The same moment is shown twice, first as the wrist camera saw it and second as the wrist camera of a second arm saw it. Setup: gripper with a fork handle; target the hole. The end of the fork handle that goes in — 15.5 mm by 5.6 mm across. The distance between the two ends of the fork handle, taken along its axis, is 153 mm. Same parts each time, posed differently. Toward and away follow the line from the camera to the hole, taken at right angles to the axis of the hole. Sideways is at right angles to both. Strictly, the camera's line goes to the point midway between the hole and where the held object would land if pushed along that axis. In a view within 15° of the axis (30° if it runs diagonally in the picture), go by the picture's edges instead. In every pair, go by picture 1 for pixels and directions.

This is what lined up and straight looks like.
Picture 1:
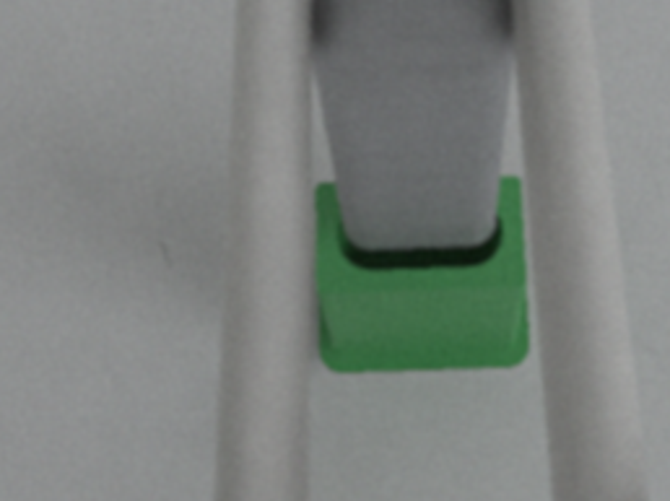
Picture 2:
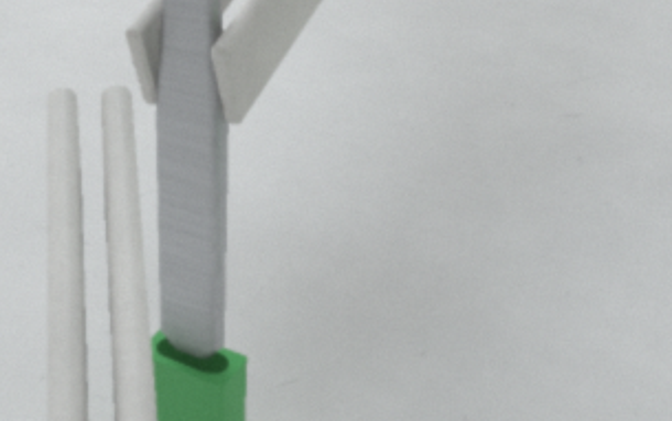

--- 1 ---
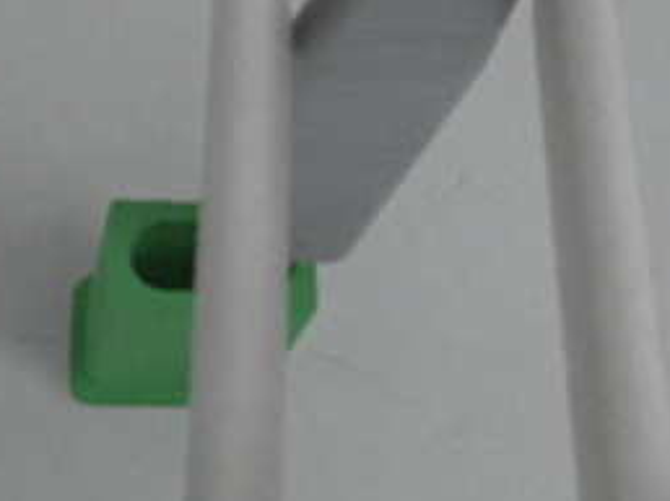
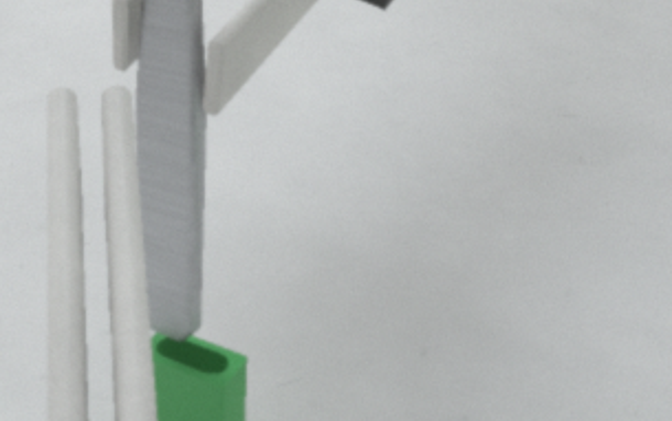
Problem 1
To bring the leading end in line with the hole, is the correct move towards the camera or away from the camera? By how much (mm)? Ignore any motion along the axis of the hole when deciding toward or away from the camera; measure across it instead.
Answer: towards, 2.6 mm
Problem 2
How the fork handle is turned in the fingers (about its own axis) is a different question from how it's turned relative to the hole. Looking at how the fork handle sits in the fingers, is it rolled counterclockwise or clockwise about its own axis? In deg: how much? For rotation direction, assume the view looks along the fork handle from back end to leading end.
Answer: 0.0°
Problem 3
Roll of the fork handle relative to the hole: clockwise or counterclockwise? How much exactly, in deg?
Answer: 0.0°

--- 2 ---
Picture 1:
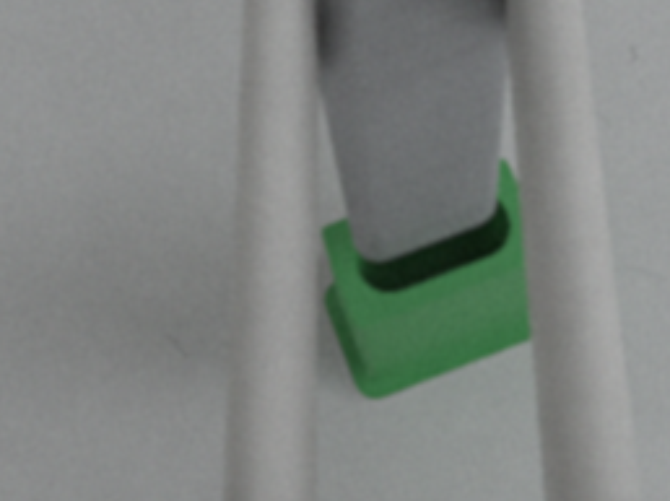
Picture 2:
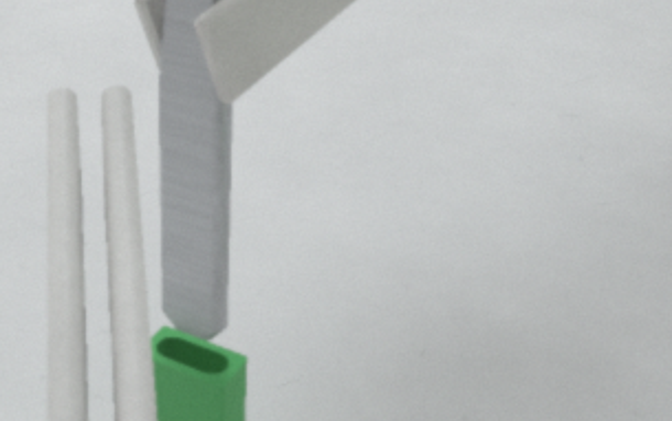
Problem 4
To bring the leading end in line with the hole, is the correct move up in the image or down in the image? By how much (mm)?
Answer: 0.0 mm
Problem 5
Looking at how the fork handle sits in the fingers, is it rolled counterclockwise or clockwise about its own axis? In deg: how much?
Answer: counterclockwise, 19.5°
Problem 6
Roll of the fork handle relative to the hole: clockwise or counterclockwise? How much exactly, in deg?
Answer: 0.0°
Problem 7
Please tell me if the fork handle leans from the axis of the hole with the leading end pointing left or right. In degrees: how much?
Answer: right, 0.1°

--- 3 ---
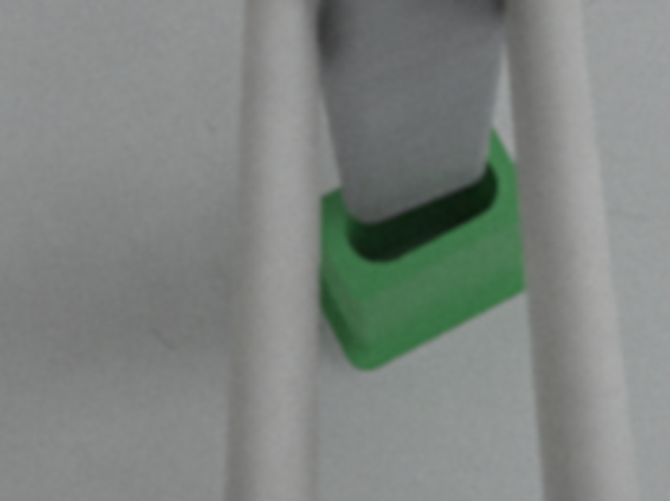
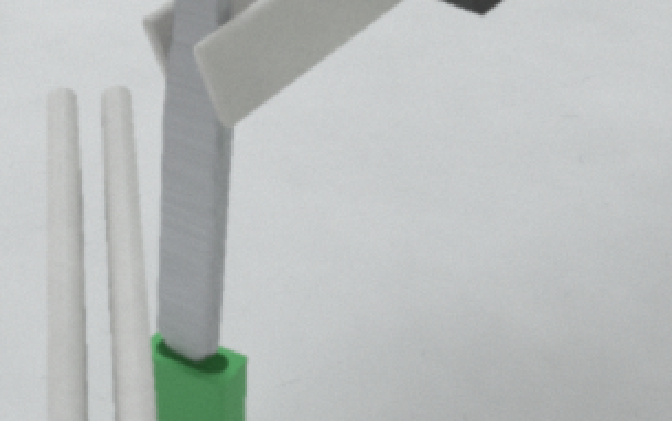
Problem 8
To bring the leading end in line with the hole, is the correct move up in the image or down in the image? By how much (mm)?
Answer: down, 1.8 mm
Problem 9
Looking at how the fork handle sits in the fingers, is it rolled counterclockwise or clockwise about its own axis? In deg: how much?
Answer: counterclockwise, 20.5°
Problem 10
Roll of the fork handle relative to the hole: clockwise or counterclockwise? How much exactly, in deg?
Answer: clockwise, 5.3°
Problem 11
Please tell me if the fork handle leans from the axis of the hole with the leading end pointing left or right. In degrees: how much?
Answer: right, 0.4°

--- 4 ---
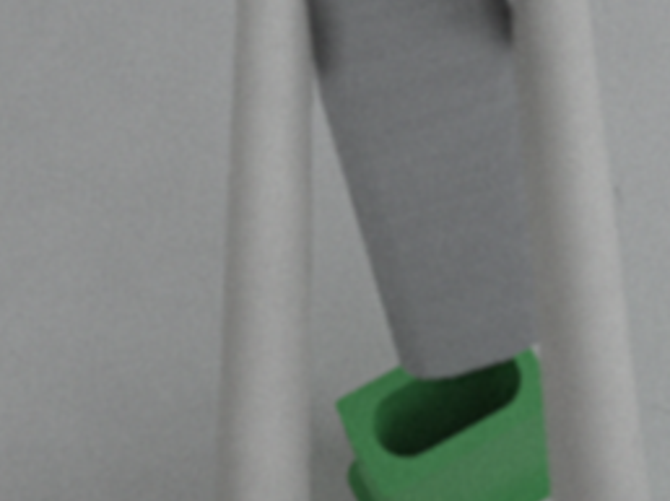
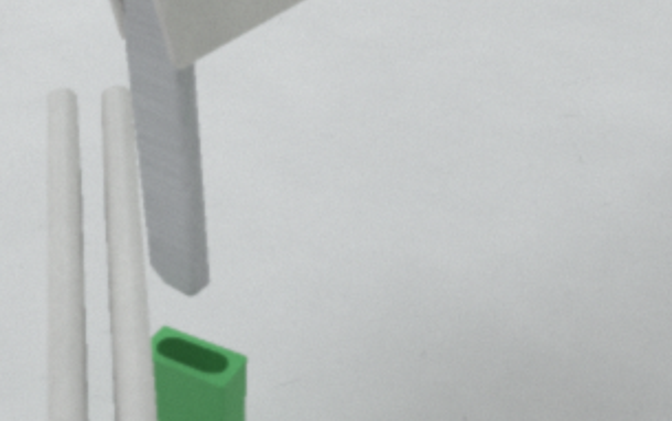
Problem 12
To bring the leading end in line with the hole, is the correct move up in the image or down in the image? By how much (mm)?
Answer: down, 0.5 mm
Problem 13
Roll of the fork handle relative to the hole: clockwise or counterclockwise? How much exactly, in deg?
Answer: clockwise, 12.1°
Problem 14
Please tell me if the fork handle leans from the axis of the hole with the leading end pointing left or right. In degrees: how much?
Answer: right, 2.6°
